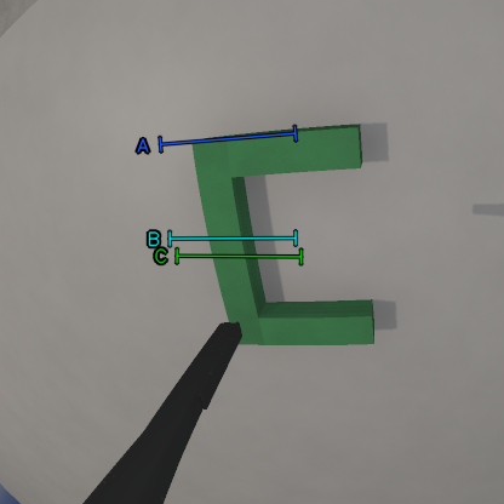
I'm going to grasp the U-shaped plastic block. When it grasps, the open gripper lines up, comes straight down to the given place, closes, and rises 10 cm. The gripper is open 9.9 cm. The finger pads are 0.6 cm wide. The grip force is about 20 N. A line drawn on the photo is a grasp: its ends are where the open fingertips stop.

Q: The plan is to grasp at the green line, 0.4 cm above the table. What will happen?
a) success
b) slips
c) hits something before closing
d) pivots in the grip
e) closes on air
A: a
